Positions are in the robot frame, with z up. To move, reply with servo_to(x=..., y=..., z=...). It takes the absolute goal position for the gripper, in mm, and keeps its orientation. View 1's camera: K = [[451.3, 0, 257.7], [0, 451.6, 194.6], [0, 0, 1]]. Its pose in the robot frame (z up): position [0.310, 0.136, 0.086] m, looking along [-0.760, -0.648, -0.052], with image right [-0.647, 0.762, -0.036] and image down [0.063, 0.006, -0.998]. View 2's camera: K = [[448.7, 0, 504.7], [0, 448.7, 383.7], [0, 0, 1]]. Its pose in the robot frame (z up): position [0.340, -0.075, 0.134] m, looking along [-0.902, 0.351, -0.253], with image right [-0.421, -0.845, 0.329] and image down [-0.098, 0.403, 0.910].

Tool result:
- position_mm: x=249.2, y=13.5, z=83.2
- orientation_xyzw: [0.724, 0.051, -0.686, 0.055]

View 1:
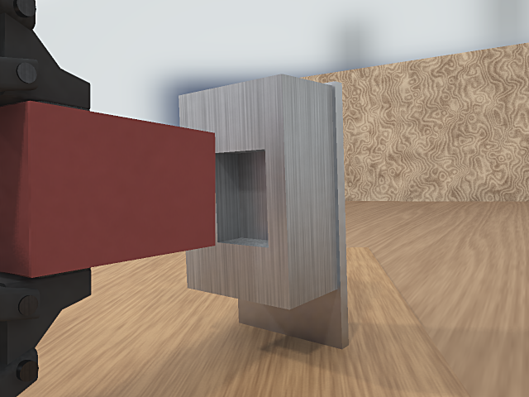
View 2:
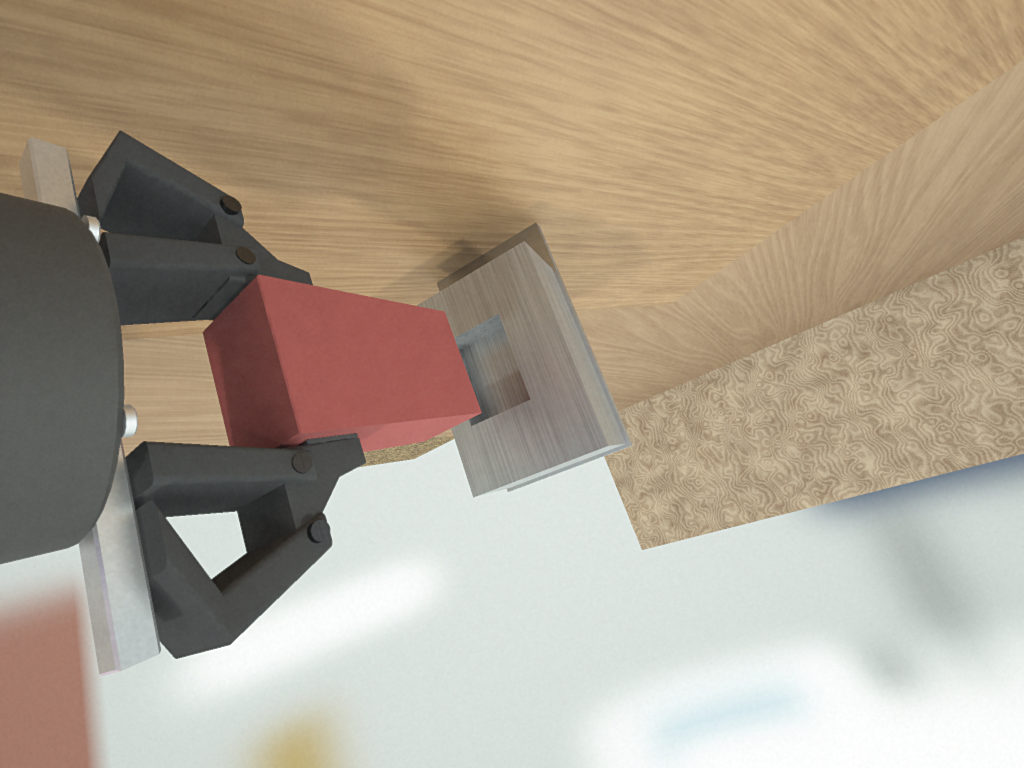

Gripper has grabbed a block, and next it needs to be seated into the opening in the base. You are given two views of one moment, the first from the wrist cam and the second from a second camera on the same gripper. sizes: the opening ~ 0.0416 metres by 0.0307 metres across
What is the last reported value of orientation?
[0.724, 0.051, -0.686, 0.055]
